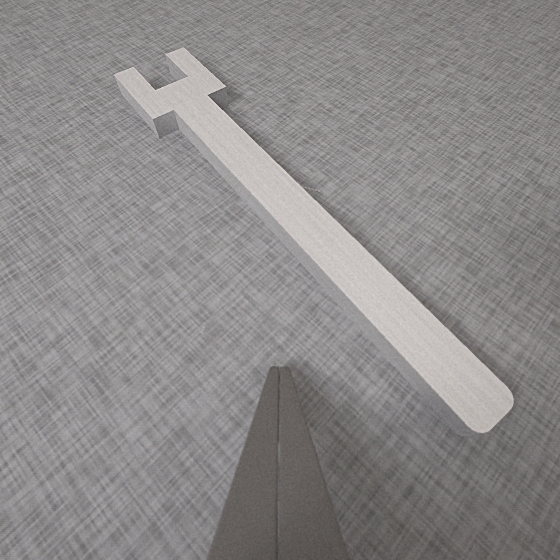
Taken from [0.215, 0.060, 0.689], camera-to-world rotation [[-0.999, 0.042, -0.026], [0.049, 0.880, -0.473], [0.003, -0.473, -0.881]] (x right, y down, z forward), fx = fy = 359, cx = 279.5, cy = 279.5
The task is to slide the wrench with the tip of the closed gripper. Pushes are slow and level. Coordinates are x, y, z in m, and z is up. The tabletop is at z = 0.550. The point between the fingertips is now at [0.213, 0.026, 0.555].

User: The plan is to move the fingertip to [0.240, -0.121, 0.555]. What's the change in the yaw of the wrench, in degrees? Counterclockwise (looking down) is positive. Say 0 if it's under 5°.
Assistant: -8

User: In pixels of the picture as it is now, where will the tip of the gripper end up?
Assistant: [220, 113]

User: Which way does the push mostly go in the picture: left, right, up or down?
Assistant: up

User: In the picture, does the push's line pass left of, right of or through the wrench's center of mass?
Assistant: Left of it
